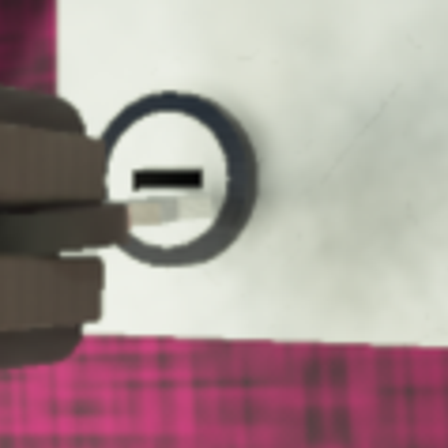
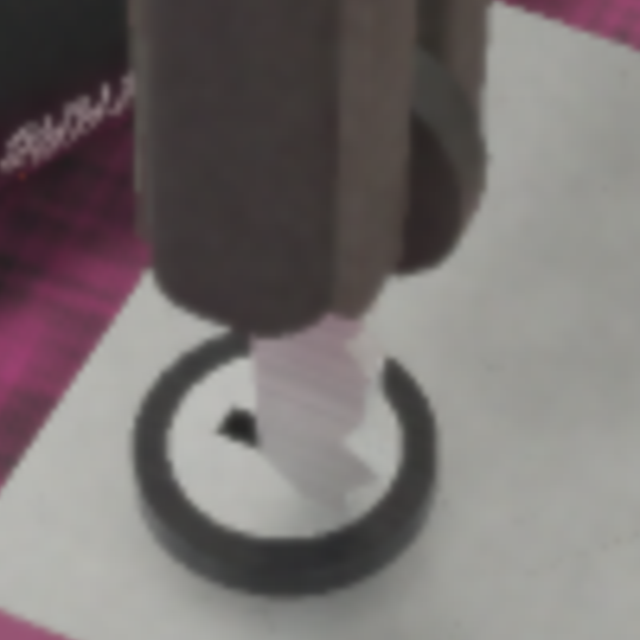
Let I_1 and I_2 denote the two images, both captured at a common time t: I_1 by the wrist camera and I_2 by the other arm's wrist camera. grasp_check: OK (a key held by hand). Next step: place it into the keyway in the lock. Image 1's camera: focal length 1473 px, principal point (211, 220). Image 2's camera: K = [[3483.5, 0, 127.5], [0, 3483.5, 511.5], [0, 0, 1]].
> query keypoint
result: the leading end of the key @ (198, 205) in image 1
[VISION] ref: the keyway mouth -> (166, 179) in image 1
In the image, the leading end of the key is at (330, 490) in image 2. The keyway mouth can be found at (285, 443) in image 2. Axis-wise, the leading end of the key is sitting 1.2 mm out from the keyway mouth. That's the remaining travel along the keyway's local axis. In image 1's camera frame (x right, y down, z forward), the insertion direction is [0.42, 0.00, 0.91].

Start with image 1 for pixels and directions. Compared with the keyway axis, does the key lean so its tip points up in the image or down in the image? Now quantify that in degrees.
4 degrees up

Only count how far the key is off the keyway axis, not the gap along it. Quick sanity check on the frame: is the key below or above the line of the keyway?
Below

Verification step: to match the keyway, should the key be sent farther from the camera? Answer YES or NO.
YES

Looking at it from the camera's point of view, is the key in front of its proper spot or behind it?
front
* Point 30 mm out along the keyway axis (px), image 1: (14, 169)
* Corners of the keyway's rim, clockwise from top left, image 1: (131, 168), (202, 167), (202, 190), (131, 191)
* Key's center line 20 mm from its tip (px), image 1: (106, 216)
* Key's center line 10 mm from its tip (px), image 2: (326, 400)
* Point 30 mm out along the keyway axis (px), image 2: (285, 120)
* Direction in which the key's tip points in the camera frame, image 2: [0.07, 0.52, 0.85]
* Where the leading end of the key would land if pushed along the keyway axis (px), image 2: (329, 502)
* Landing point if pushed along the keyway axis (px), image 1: (203, 205)

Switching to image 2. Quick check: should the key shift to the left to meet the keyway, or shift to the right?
It should shift to the left.
